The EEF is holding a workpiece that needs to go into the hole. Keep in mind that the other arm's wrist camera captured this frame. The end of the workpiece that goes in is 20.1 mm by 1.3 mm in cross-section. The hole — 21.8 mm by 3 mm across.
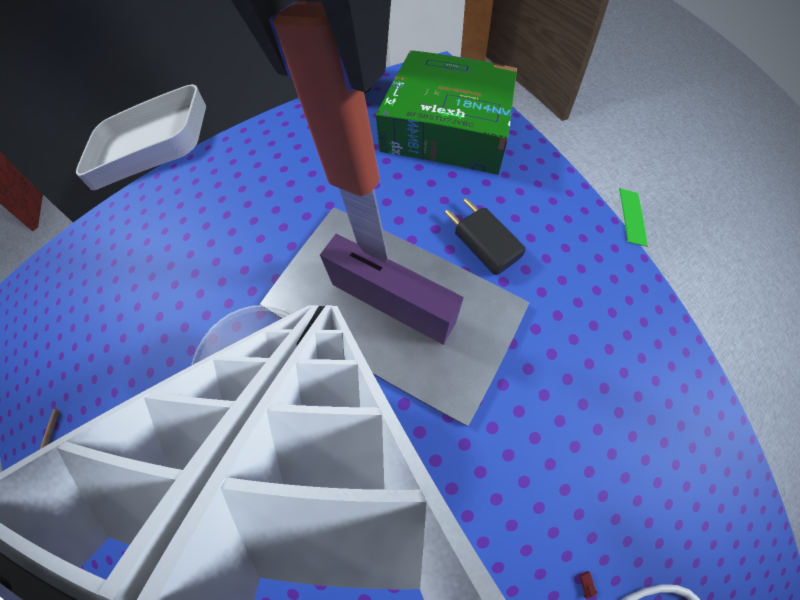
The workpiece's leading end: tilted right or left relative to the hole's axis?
right

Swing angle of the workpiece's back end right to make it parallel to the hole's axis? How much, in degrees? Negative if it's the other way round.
3

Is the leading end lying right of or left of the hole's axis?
right

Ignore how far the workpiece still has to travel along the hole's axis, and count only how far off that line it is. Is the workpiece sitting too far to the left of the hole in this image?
No

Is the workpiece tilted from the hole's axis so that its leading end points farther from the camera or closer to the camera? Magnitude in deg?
closer, 1 degree

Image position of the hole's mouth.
(365, 261)

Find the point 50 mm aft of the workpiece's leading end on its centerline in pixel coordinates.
(360, 205)

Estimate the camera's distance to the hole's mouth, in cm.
22.7 cm

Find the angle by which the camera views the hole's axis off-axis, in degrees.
30 degrees

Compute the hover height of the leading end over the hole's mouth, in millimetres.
2.7 mm

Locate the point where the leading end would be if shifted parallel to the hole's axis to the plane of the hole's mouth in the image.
(375, 259)
